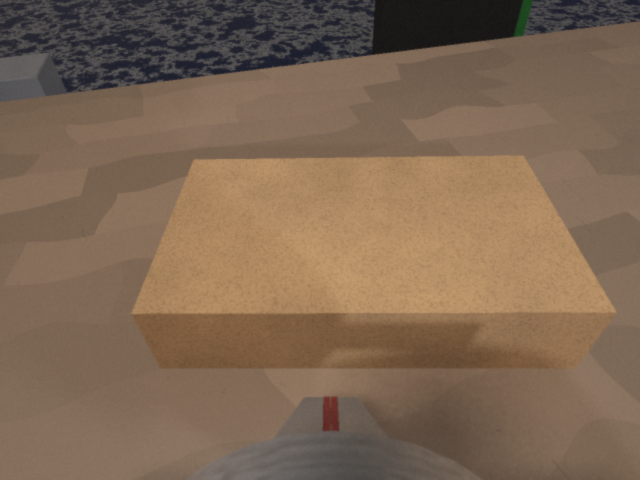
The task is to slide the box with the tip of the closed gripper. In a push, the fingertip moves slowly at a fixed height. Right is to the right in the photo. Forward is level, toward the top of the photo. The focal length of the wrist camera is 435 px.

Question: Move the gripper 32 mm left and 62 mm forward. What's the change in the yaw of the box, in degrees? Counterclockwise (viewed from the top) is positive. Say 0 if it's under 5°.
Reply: -23

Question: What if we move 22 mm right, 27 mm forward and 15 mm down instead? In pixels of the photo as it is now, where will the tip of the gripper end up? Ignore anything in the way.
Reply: [393, 350]

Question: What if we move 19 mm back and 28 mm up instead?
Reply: [331, 432]

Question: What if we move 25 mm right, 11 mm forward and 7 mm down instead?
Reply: [413, 382]

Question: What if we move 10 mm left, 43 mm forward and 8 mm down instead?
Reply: [301, 301]
